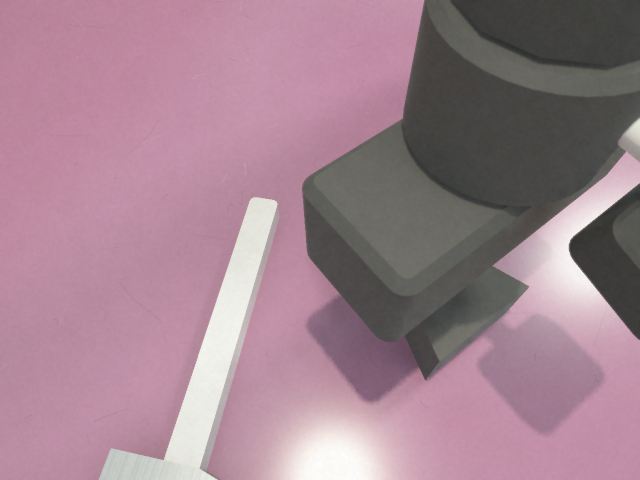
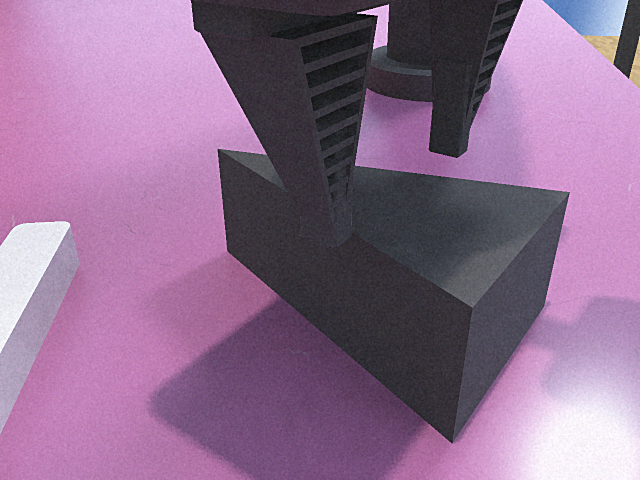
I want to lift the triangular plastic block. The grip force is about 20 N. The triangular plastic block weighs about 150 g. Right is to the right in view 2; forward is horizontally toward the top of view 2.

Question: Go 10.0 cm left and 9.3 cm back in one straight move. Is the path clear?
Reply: Yes.
